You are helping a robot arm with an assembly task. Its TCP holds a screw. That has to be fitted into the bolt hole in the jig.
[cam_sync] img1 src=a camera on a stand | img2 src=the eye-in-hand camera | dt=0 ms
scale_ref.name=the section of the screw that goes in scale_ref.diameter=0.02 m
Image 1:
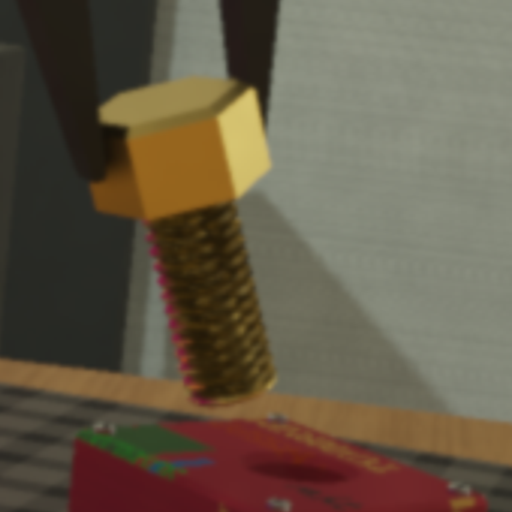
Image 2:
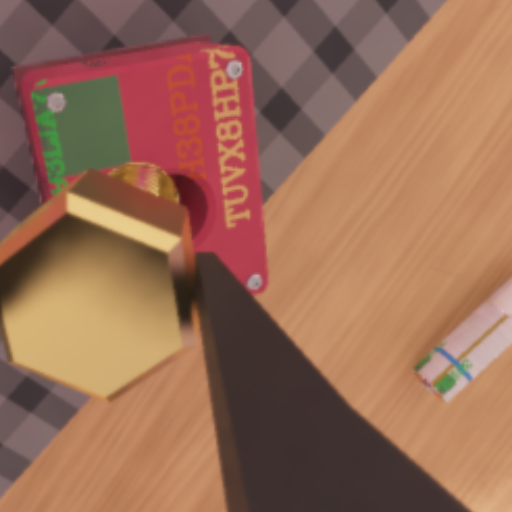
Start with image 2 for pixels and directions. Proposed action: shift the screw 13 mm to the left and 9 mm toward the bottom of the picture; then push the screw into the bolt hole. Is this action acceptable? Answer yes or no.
No. That move goes the wrong way. Tilt the screw's back end 21° to the right, pivoting on its tip. Shift the screw 13 mm to the right and 9 mm toward the bottom of the picture. Then guide it straight in.
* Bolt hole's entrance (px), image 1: (299, 466)
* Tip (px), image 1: (231, 388)
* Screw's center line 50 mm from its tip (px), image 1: (177, 161)
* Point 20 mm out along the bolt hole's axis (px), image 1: (309, 372)
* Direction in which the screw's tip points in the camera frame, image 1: [0.22, 0.92, 0.32]
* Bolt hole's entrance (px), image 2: (173, 213)
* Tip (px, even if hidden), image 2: (139, 200)
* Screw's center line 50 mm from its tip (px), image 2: (102, 277)
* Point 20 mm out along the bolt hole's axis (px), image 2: (196, 235)
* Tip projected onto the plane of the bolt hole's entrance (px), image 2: (126, 185)
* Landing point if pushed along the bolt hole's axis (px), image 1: (224, 457)
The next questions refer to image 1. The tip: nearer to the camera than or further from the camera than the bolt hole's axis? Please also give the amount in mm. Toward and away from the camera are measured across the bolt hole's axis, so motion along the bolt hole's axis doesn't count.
Further, 1 mm
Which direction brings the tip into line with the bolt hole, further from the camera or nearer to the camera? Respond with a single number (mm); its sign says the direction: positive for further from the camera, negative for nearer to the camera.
-1
